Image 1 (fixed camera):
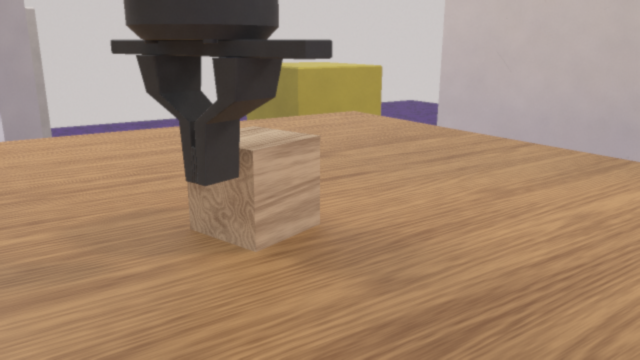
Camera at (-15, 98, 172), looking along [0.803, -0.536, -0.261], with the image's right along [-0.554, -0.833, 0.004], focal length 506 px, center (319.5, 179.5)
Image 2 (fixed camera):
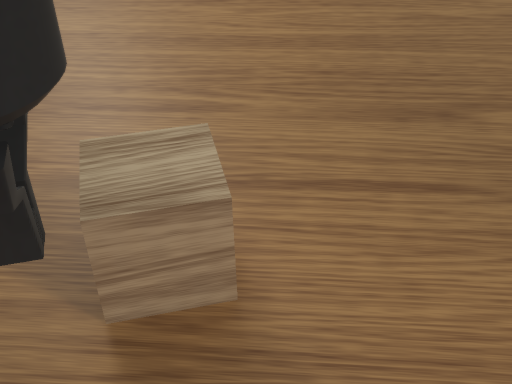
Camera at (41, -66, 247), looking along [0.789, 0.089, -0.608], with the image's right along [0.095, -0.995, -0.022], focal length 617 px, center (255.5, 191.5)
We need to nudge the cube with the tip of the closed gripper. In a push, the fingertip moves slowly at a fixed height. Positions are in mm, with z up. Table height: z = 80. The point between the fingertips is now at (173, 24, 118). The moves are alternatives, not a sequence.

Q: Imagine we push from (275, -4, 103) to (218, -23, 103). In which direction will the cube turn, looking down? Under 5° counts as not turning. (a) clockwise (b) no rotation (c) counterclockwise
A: a

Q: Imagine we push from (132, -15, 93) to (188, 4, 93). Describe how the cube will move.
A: It slides, and turns clockwise by about 40° (seen from above).

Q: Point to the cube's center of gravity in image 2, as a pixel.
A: (158, 220)

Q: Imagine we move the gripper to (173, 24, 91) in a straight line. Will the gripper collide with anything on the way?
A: No.
